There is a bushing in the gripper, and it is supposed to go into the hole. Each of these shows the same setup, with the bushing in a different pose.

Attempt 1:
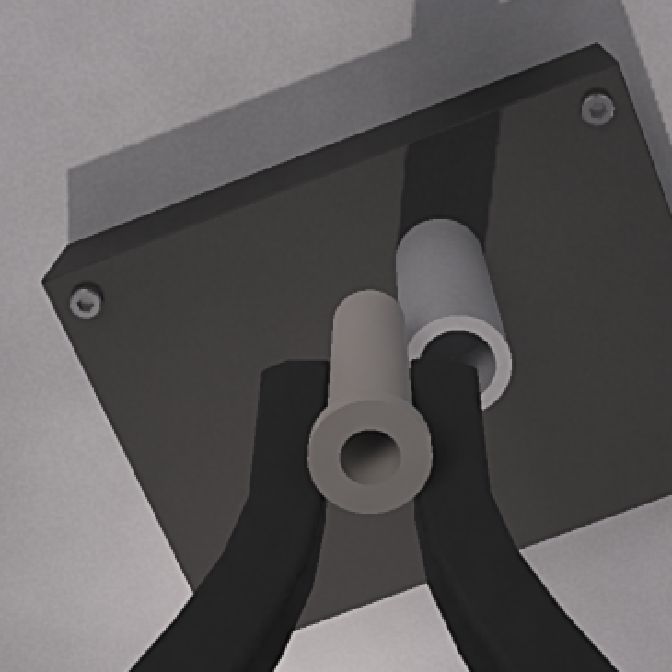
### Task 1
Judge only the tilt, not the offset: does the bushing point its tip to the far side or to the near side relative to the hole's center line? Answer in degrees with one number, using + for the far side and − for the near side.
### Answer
0
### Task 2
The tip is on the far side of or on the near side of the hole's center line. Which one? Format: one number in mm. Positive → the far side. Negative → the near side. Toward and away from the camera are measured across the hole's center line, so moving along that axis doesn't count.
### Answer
-7.8

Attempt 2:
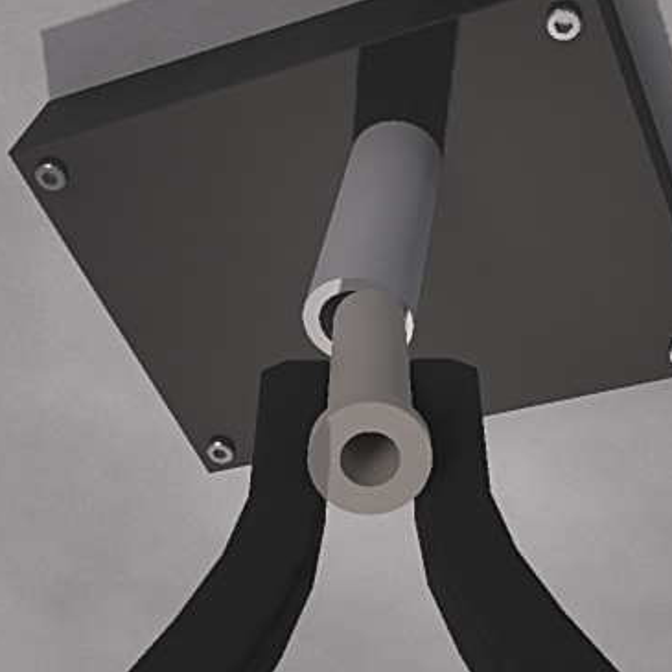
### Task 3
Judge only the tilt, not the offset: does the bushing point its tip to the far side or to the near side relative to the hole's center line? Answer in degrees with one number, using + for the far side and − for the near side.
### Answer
18
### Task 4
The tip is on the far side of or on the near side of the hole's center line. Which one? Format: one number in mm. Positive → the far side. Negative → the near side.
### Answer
-1.6

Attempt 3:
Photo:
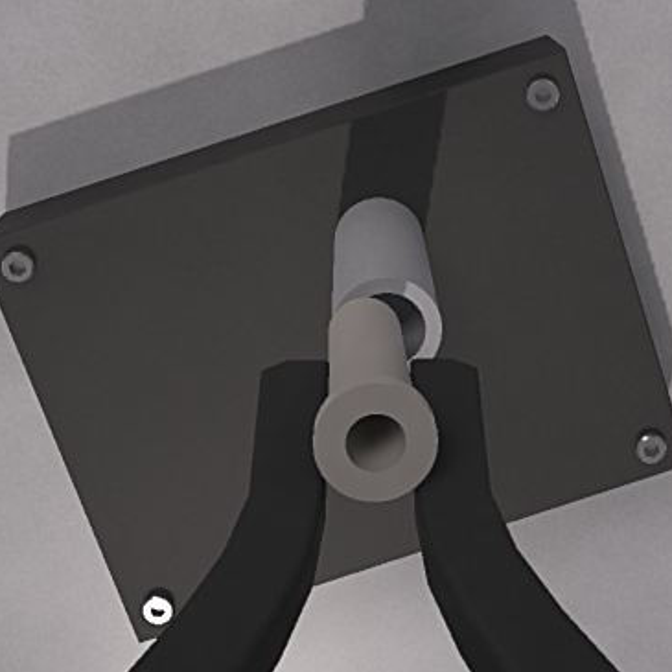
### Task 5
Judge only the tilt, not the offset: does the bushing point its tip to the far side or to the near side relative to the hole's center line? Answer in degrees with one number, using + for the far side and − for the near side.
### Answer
3
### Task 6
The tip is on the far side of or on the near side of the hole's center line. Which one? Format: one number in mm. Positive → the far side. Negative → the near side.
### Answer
-1.0

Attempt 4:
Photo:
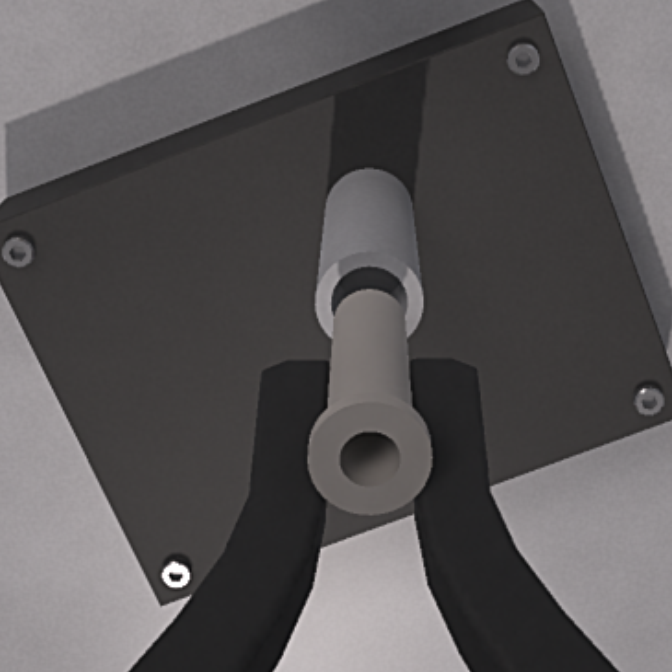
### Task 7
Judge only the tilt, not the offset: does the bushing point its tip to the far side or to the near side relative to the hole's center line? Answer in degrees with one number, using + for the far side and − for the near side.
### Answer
0
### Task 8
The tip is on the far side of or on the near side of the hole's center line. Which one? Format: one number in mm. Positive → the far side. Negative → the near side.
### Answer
0.0
